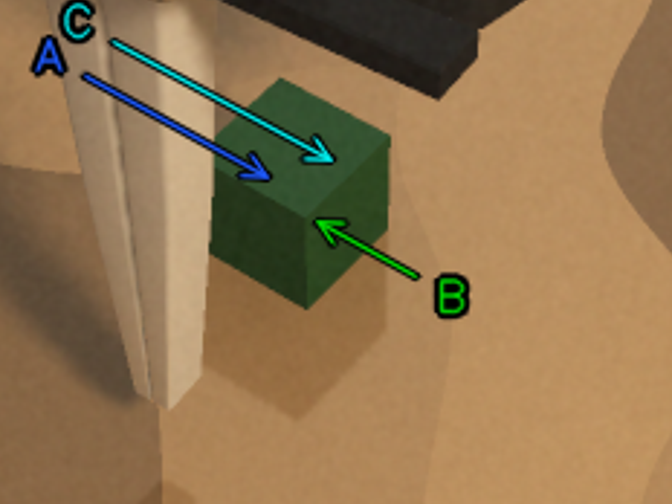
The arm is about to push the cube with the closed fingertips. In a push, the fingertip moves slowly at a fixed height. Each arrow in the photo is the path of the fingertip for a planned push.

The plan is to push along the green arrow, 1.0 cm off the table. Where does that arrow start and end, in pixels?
From [416, 276] to [318, 222]

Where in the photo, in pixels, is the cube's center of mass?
[293, 193]

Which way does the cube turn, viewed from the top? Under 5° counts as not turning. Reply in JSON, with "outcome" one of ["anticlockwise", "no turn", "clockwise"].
{"outcome": "no turn"}
